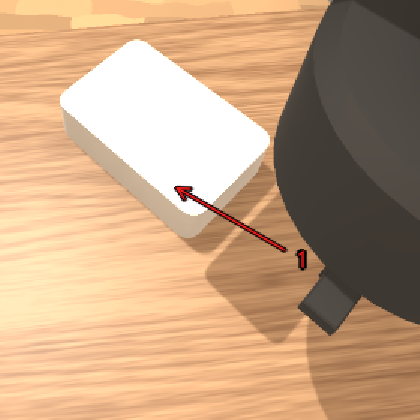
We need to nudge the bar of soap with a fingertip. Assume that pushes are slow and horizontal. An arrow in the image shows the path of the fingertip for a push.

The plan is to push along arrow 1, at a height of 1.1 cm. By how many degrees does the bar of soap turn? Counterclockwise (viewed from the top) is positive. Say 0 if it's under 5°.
-9
